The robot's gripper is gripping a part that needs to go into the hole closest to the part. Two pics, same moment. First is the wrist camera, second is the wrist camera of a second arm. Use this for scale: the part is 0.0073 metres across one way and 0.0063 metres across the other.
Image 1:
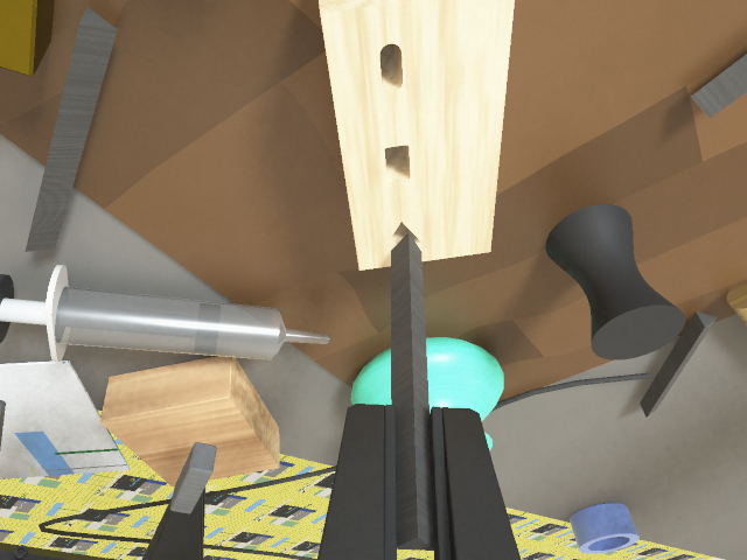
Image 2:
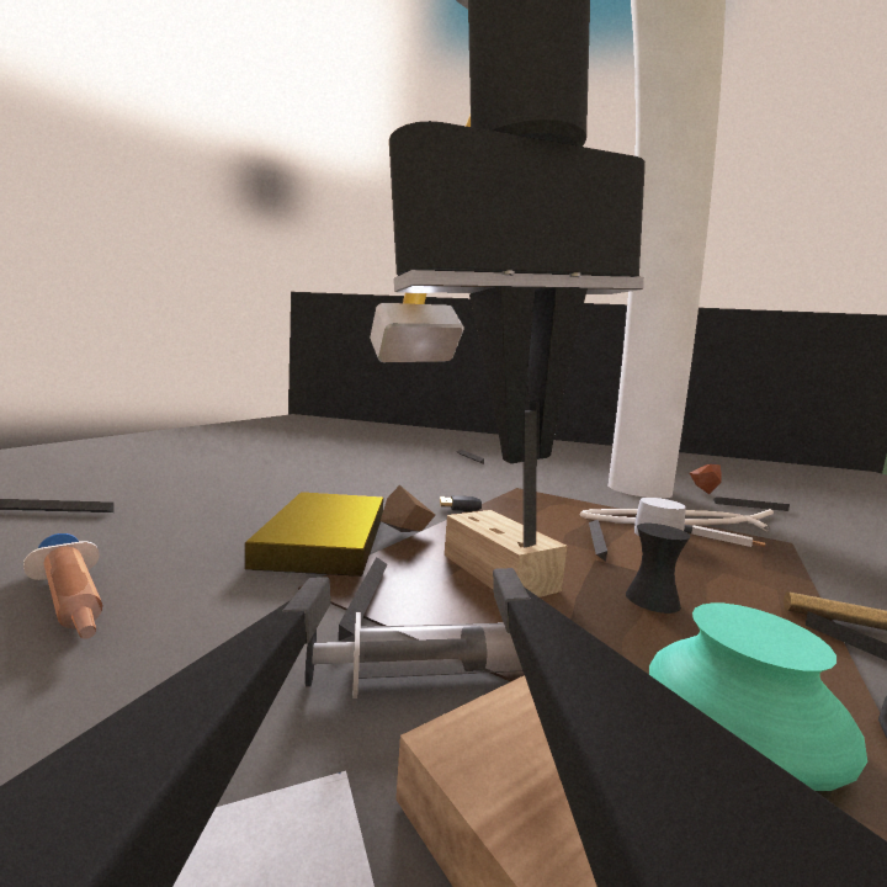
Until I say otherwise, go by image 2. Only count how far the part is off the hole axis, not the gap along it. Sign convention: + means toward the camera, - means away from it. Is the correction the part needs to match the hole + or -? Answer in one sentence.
The correction is -.
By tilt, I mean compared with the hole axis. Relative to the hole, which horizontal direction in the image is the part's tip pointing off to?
Right
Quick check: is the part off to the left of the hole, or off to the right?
It's off to the right.
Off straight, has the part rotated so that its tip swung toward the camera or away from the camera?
Away from the camera
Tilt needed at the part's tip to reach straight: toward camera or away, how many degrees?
Toward, 5°
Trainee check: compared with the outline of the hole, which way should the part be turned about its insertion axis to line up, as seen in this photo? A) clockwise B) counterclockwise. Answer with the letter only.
B
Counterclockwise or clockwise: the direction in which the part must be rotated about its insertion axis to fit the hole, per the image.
counterclockwise
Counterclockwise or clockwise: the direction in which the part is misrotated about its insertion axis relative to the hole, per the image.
clockwise
